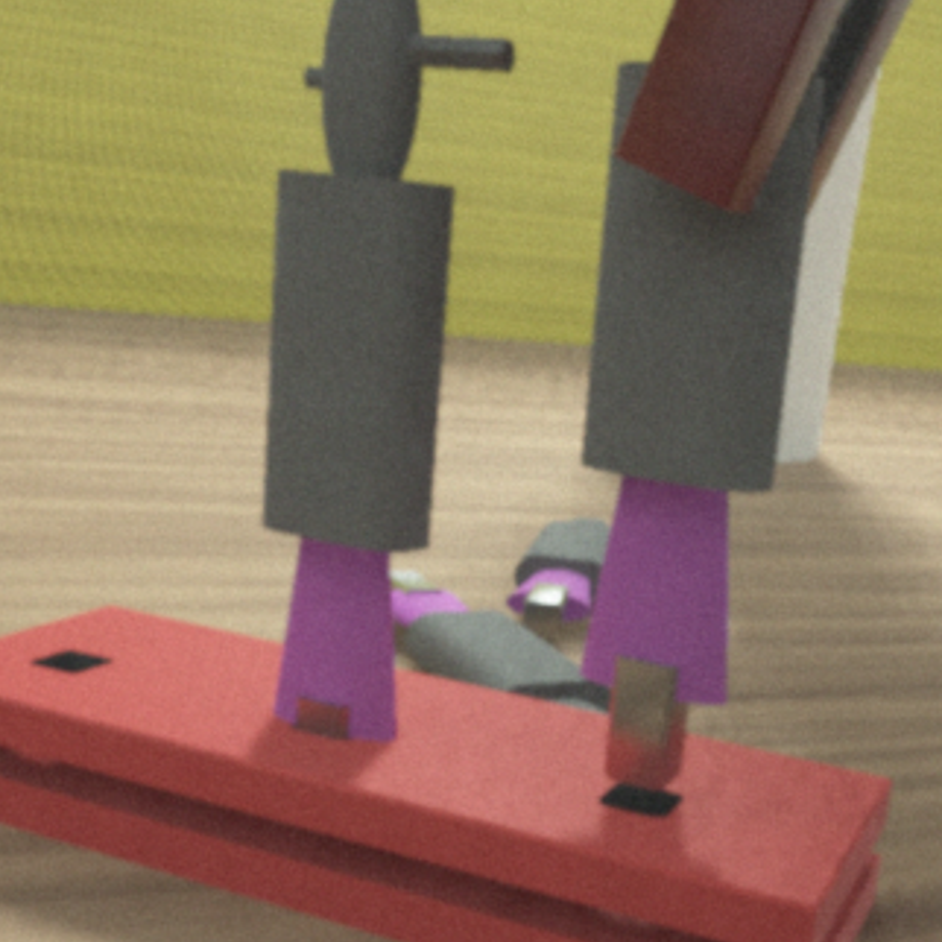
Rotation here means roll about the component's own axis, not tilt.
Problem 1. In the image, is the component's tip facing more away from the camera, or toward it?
Away
